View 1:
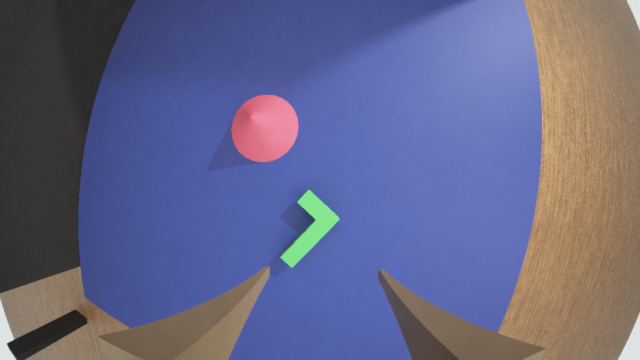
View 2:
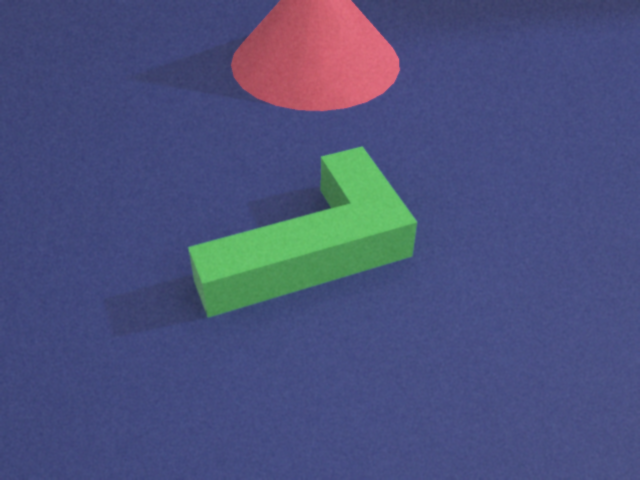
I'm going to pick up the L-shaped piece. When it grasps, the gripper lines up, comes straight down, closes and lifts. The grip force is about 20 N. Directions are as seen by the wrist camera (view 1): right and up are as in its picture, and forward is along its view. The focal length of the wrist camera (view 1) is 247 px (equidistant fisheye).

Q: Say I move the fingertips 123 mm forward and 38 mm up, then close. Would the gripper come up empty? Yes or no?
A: Yes

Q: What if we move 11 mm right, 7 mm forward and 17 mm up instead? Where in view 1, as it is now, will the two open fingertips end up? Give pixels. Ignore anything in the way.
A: [289, 239] and [394, 240]
